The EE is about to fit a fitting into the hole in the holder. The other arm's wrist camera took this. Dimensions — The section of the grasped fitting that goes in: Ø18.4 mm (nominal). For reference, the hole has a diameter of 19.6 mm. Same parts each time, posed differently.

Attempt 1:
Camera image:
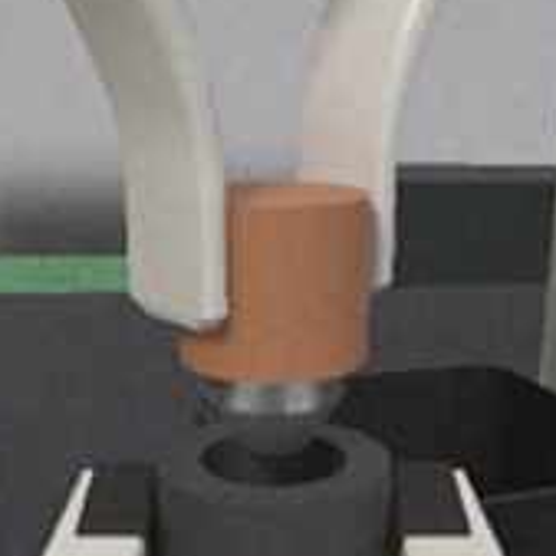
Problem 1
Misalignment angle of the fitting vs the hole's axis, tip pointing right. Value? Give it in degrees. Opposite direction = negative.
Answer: 0
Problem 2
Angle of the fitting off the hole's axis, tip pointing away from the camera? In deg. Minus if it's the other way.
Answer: 0
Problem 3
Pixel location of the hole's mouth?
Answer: (273, 457)
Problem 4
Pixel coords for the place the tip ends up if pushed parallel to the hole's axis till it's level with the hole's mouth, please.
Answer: (273, 457)
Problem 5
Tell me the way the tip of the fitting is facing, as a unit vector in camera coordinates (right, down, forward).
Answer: [0.00, 0.96, 0.29]

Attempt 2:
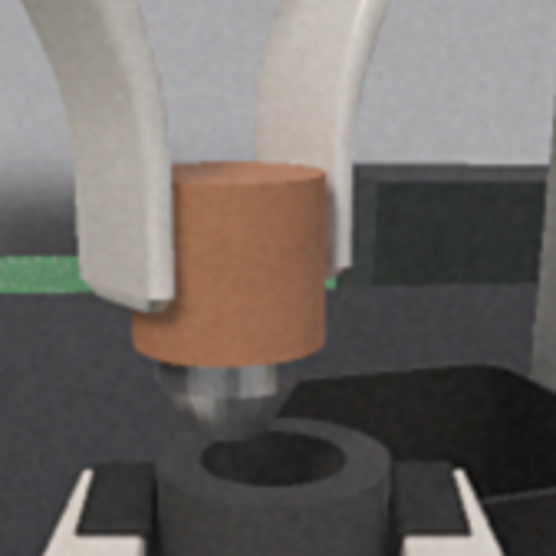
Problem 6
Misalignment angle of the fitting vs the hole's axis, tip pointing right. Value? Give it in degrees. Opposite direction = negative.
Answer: 0
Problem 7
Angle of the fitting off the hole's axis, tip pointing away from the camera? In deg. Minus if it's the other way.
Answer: 0
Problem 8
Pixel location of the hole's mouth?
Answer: (273, 457)
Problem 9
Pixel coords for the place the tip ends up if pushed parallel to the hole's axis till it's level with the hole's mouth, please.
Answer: (230, 464)
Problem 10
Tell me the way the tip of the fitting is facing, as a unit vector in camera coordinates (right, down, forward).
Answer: [0.00, 0.96, 0.29]

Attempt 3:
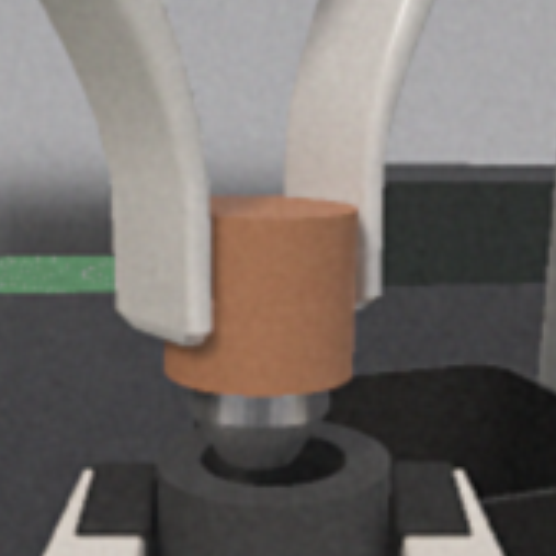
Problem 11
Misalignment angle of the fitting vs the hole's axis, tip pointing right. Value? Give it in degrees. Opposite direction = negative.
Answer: -1
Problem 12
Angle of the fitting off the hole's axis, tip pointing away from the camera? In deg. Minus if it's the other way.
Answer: -2
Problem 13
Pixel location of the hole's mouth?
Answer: (273, 457)
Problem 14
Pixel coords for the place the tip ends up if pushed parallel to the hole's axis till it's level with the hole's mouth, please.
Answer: (257, 461)
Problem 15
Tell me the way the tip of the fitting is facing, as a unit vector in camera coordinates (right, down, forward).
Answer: [-0.02, 0.96, 0.26]

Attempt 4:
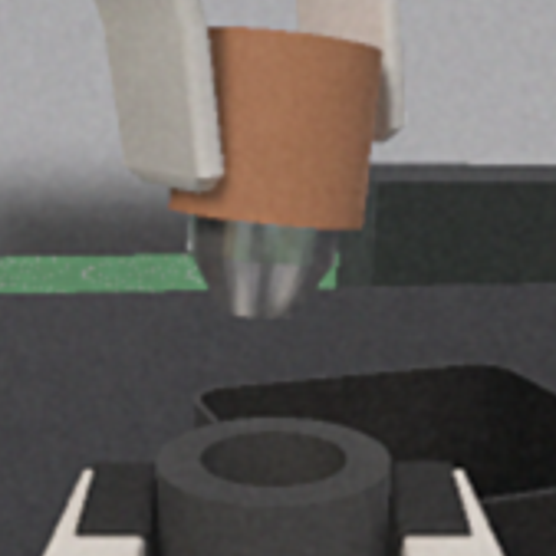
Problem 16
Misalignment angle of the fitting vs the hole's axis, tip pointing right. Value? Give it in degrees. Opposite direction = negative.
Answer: -6
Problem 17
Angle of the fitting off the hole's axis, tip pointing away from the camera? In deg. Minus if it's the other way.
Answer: -5
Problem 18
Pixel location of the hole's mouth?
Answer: (273, 457)
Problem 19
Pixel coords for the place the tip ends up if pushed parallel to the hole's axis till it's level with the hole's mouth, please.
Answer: (256, 462)
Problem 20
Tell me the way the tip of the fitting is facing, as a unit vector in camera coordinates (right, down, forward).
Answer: [-0.10, 0.98, 0.20]

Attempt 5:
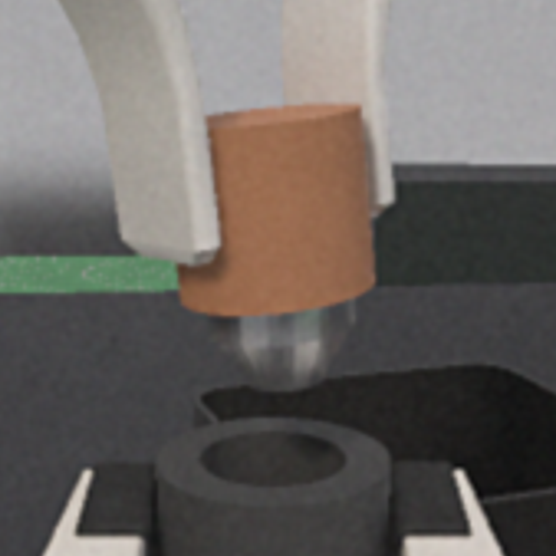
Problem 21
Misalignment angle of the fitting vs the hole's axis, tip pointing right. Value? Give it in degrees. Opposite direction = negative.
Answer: 6
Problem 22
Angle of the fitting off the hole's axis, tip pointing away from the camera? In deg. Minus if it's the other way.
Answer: 1
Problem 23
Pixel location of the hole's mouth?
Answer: (273, 457)
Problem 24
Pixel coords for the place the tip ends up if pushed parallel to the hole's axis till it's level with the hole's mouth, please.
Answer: (286, 466)
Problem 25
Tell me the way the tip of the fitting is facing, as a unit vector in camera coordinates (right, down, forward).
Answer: [0.10, 0.95, 0.31]
